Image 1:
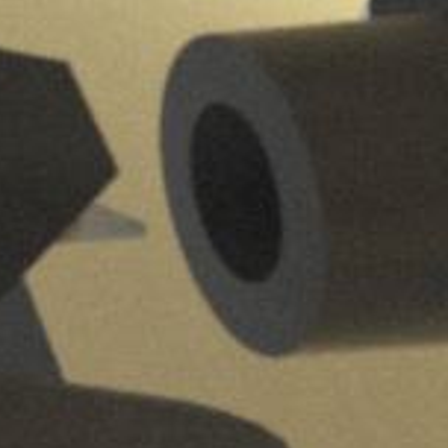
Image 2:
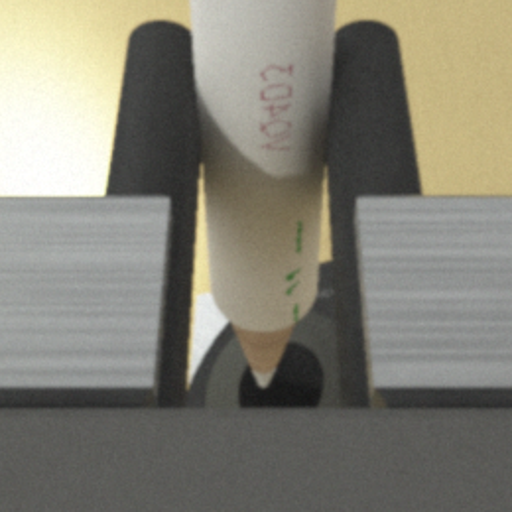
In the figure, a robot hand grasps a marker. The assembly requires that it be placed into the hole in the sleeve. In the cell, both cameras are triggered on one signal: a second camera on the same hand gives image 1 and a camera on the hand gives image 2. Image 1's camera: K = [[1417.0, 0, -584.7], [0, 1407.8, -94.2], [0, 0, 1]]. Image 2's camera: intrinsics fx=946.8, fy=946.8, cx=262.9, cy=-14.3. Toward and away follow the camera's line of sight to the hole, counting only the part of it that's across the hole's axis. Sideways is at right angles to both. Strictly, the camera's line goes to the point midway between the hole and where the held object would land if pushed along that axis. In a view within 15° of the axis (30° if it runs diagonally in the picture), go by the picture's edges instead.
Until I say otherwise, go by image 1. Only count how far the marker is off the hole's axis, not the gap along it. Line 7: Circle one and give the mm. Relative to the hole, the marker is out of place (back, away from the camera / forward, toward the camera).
Forward, toward the camera, 2.6 mm
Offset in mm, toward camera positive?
2.6 mm
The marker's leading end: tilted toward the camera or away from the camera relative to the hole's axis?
away
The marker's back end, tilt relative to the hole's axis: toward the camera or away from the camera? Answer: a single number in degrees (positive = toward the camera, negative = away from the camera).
18
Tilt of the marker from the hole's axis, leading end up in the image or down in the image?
down
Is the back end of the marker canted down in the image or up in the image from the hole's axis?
up
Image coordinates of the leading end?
(140, 230)
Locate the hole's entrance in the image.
(233, 191)
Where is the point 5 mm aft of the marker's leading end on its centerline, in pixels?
(91, 221)
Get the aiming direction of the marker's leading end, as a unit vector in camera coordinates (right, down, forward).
[0.97, 0.19, 0.17]
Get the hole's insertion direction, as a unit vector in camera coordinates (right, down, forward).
[0.99, -0.10, -0.07]
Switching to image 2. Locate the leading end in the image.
(263, 382)
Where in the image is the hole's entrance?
(280, 386)
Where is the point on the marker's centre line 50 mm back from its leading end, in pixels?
(263, 203)
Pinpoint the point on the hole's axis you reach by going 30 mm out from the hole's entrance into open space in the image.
(212, 304)
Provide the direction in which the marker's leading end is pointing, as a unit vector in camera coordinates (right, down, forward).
[0.00, 0.75, 0.66]
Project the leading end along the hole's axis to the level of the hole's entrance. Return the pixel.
(283, 406)
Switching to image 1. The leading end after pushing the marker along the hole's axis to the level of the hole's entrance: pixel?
(253, 221)
